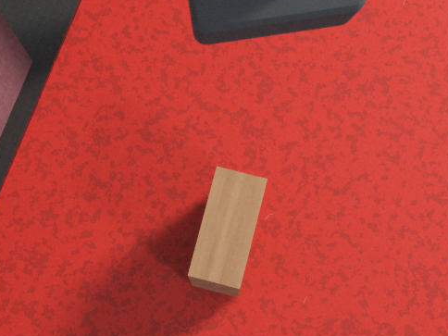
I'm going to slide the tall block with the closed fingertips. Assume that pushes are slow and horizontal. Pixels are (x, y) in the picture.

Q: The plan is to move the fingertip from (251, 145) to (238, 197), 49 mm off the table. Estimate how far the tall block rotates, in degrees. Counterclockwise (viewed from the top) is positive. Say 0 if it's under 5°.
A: 0
